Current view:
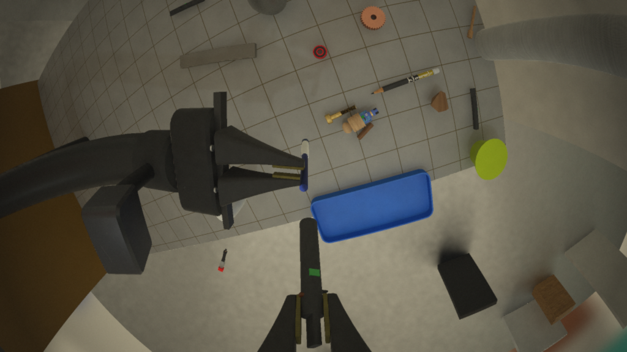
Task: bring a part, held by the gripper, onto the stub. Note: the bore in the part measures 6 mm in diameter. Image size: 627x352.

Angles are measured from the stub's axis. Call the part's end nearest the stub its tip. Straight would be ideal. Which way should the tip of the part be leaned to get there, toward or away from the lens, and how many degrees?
Away from the lens, 15°

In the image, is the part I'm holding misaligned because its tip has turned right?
No

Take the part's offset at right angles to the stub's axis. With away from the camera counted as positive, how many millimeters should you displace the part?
-11.2 mm

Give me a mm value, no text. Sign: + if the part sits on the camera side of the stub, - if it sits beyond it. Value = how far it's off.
-11.2

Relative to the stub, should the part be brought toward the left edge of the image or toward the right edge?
It should be brought toward the left edge.
